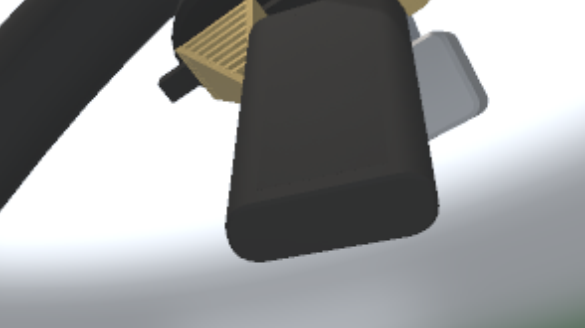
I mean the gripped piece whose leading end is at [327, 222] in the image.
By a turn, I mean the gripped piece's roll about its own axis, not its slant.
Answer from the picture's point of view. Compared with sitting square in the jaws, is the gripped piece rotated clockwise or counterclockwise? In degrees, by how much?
Clockwise, 20°
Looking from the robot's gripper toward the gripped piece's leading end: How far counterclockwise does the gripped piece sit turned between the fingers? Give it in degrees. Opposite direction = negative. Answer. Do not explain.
+20
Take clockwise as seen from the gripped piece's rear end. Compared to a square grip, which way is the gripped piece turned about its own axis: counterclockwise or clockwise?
Counterclockwise
